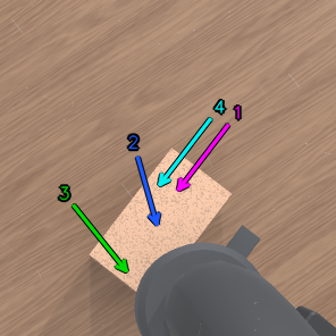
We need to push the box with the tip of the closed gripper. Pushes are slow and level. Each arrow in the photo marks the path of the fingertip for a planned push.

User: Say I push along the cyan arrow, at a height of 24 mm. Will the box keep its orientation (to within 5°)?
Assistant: No
